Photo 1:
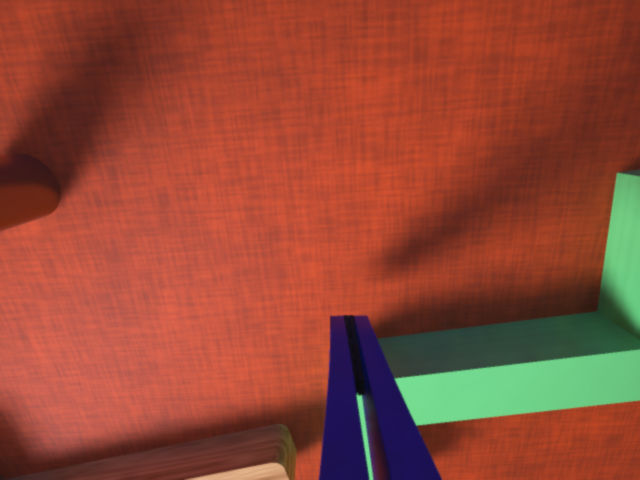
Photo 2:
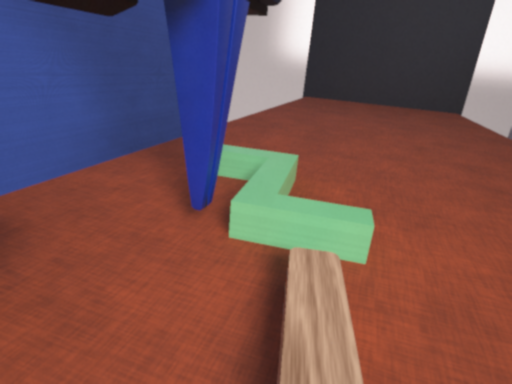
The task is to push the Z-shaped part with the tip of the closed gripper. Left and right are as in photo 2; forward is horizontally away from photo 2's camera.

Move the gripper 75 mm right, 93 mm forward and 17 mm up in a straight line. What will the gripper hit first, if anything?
The Z-shaped part
